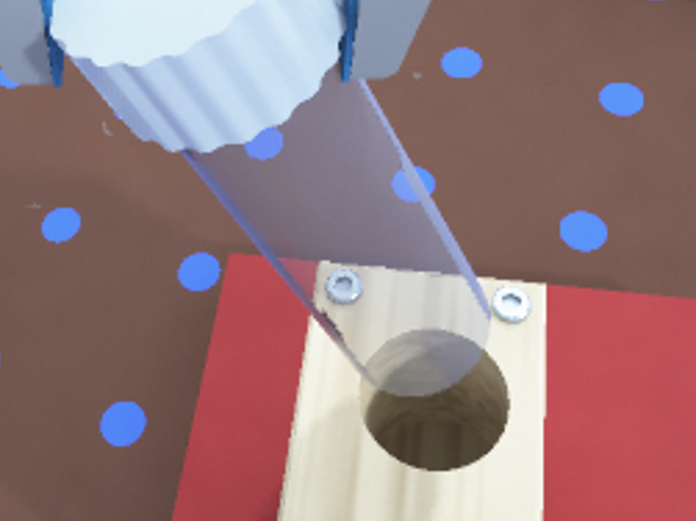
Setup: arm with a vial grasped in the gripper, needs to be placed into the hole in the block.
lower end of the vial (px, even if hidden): [416, 325]
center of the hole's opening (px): [432, 396]
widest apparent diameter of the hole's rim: 153 px
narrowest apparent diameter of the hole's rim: 140 px
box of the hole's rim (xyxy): [358, 328, 509, 471]
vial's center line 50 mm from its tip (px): [291, 141]
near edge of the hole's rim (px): [441, 471]
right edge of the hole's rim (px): [508, 393]
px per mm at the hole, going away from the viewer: 6.0
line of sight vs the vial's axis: 30°
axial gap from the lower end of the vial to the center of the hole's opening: 24.1 mm
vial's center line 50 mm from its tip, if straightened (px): [393, 120]
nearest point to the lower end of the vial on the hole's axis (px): [425, 325]
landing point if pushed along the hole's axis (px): [424, 396]
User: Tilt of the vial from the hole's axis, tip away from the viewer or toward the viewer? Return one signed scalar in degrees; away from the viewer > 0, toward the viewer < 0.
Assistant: 1
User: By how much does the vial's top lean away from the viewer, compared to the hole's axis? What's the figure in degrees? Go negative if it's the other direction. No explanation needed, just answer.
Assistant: -1
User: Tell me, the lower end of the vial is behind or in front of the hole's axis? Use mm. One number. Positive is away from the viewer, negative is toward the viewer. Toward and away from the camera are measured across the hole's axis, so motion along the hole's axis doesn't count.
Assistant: 0.1
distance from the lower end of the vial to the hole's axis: 1.3 mm
